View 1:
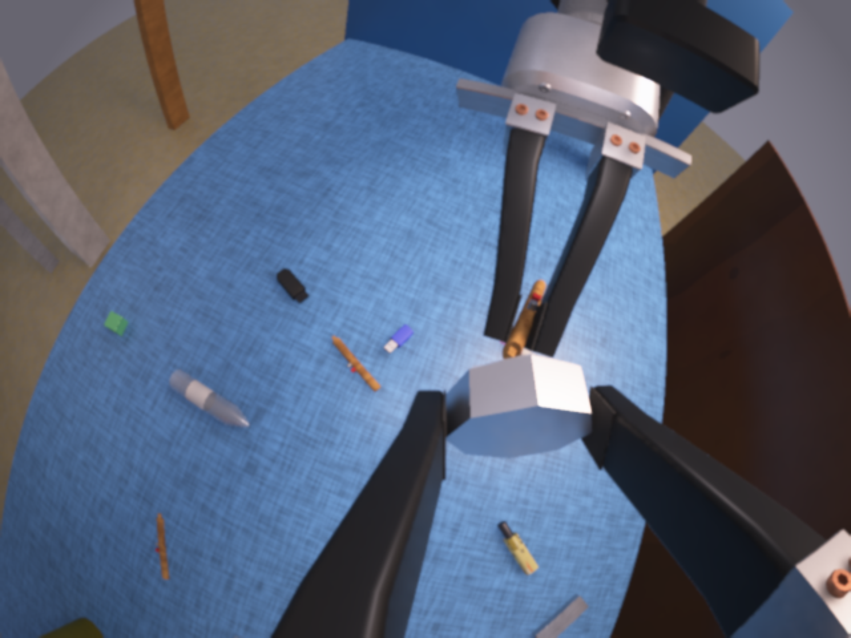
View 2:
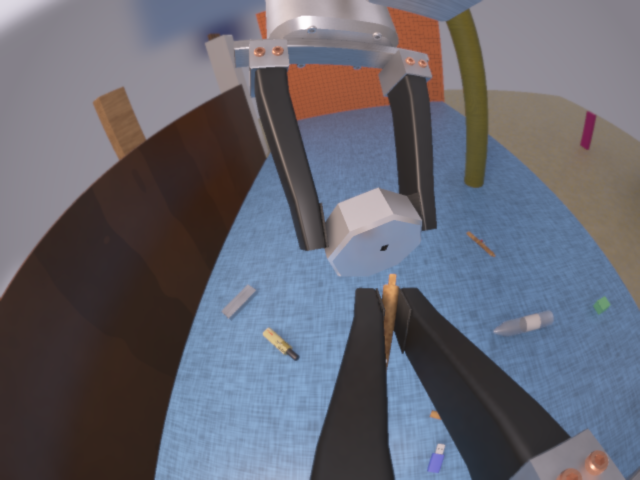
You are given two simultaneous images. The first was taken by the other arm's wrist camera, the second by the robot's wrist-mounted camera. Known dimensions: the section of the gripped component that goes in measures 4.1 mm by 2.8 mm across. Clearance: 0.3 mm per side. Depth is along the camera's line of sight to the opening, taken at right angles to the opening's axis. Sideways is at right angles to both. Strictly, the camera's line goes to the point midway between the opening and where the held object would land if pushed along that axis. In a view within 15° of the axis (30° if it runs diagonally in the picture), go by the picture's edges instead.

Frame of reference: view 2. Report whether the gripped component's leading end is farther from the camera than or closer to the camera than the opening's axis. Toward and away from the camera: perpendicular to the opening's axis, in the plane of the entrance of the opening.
Farther
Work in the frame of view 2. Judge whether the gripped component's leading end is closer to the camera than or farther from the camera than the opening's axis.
Farther
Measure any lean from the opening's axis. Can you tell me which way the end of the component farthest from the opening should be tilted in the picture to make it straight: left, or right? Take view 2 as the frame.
Right
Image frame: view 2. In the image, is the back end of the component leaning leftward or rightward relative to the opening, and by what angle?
Leftward, 31°
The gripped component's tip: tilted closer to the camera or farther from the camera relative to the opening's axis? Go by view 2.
Closer
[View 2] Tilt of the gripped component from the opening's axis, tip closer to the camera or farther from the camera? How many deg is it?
Closer, 10°
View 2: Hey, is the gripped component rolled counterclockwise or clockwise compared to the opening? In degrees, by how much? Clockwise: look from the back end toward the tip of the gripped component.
Can't tell exactly from this view: somewhere between 1° clockwise and 31° counterclockwise. A closer look or another angle would help.
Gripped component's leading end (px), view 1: (508, 359)
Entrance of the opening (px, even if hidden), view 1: (513, 385)
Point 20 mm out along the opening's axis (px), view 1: (507, 334)
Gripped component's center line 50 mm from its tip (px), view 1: (532, 303)
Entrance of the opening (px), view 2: (384, 248)
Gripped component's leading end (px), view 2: (392, 274)
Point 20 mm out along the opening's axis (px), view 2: (403, 288)
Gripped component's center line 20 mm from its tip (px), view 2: (386, 323)
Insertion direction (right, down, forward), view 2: [-0.29, -0.78, 0.55]
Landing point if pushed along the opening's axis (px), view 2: (382, 251)
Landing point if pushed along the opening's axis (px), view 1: (511, 390)
